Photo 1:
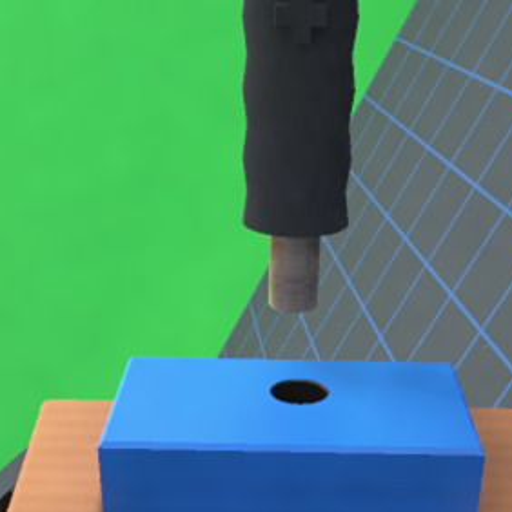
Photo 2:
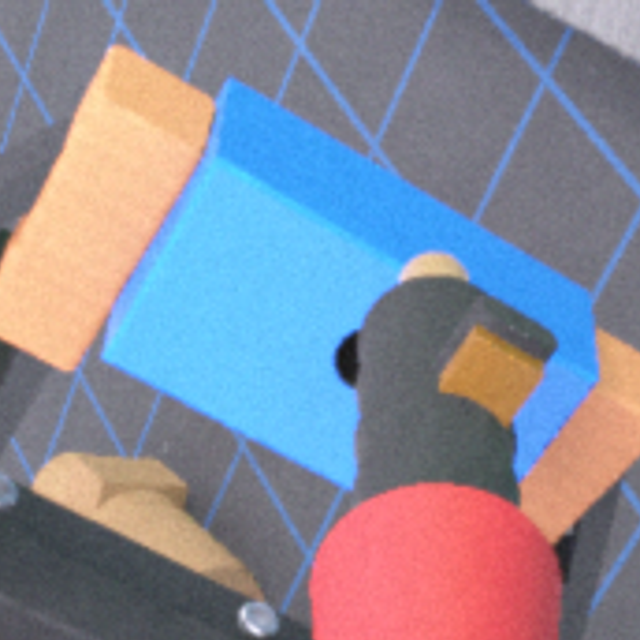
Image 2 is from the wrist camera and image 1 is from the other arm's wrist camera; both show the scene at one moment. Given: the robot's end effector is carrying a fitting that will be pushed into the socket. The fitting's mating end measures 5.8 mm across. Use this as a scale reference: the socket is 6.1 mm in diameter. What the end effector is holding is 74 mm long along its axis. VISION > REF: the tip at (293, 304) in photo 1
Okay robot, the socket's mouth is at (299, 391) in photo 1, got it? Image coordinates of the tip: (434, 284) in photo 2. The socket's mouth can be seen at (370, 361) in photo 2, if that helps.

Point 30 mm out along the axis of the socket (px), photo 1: (308, 107)
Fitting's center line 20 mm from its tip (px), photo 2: (434, 416)
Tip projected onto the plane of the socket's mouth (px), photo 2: (434, 250)
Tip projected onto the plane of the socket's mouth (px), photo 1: (292, 349)
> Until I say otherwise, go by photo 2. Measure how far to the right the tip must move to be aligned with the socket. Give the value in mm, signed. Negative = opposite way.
-5
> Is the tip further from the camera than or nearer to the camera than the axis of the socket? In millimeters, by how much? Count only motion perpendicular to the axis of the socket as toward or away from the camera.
10 mm nearer
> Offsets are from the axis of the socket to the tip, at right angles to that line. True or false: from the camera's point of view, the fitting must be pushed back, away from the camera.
True
